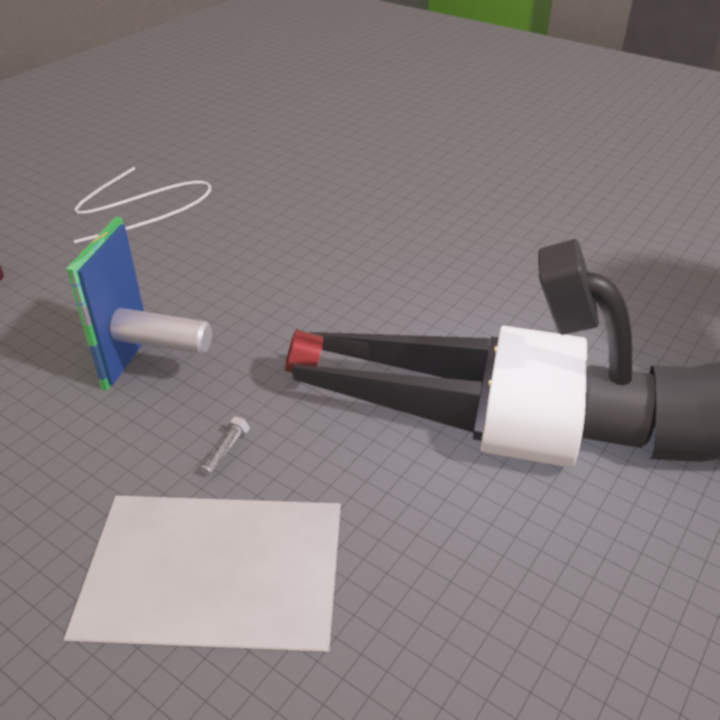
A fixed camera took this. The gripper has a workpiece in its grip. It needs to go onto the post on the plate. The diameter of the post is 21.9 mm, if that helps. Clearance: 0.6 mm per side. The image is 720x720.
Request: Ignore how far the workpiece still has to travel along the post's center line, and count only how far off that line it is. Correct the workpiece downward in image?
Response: Yes
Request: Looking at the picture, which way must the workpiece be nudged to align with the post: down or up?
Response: Down
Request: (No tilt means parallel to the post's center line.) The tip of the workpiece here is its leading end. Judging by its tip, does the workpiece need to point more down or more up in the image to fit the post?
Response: down
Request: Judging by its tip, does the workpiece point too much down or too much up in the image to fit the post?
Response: up
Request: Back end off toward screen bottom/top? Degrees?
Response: Toward screen bottom, 6°
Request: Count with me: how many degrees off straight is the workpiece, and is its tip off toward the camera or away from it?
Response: 20 degrees, toward the camera.
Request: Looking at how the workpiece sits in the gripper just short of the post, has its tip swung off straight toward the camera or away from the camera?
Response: Its tip has swung 20° toward the camera.
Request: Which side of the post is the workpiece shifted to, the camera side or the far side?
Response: The far side, 18 mm.
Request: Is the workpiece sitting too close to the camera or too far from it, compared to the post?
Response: Too far
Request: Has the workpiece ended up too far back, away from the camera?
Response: Yes
